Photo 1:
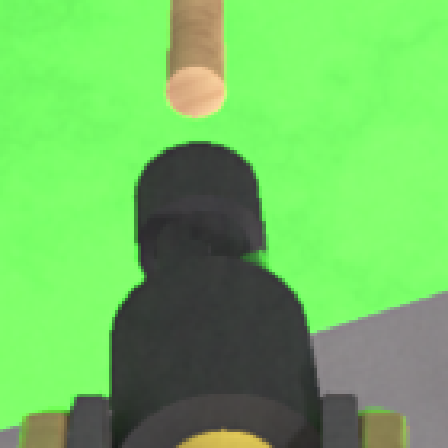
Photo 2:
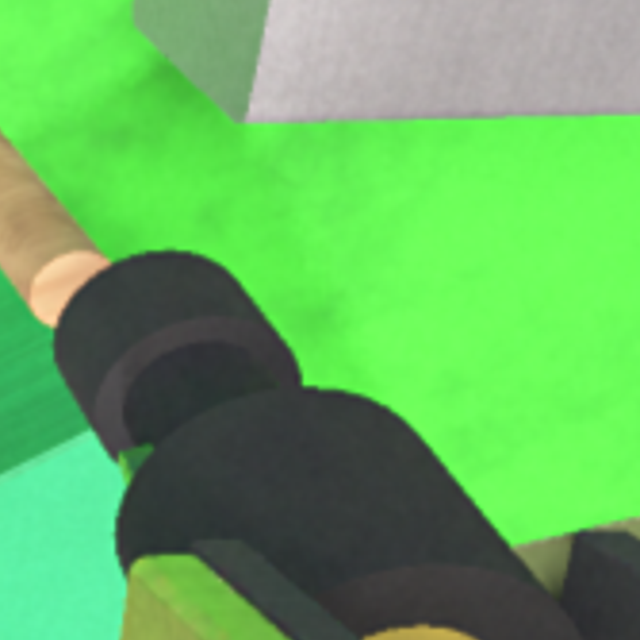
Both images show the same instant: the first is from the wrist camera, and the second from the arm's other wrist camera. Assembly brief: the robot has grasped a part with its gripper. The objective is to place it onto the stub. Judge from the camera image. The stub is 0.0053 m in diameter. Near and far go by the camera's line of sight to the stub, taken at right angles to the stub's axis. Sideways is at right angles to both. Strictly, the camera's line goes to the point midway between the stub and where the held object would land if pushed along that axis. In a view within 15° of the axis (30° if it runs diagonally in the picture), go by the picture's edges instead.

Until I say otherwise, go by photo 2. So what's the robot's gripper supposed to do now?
Tilt the part's back end 2.8° right, pivoting on its leading end. Move the part 1.9 mm left and 2.4 mm farther from the camera. Then push it straight on.
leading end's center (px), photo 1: (196, 192)
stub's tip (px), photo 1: (195, 92)
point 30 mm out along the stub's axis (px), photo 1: (192, 304)
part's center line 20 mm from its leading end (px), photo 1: (209, 341)
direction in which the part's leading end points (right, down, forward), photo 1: [-0.09, -0.49, 0.87]
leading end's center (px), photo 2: (148, 329)
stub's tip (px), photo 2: (73, 290)
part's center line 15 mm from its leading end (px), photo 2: (241, 467)
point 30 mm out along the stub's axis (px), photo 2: (281, 557)
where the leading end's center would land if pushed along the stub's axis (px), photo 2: (80, 246)
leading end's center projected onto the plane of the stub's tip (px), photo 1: (197, 121)
